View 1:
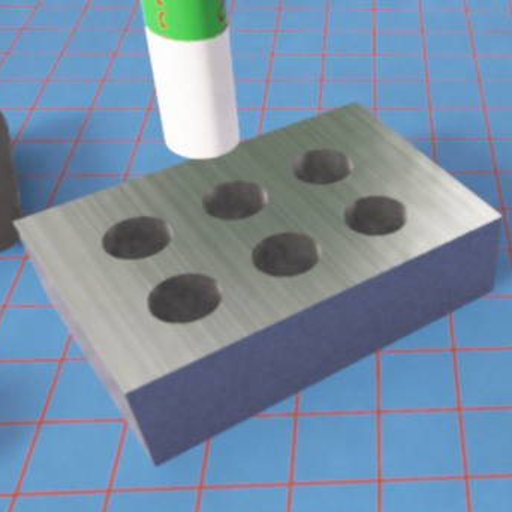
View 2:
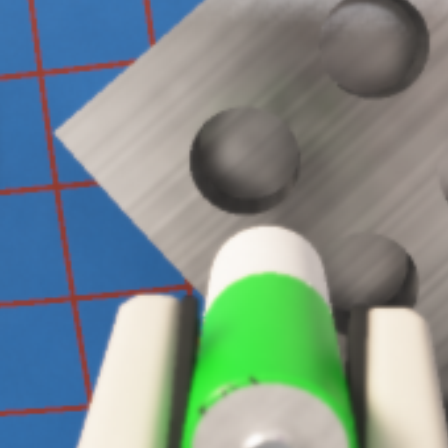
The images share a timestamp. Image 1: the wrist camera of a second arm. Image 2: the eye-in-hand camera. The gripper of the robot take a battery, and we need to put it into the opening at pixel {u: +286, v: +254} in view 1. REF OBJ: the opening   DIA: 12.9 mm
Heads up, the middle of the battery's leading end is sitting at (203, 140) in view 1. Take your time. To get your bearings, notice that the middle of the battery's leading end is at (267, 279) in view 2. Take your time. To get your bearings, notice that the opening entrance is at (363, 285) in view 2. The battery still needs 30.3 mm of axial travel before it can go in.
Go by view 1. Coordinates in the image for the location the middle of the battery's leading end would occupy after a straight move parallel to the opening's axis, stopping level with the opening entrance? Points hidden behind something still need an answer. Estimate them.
(236, 289)

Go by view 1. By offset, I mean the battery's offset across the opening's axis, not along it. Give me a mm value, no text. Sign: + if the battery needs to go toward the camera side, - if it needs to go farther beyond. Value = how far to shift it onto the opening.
-7.6

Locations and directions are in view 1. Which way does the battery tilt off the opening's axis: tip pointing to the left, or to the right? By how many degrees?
left, 4 degrees

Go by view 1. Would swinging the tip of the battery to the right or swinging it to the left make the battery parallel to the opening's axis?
right

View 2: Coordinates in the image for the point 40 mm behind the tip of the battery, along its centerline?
(269, 431)

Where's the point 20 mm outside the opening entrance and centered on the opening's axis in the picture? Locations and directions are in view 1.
(272, 162)

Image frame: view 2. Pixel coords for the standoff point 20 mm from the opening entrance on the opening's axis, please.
(374, 322)

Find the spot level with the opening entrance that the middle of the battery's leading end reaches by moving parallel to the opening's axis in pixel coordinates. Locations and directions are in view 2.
(272, 231)

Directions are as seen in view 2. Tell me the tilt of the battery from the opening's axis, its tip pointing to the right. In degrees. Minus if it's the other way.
-1
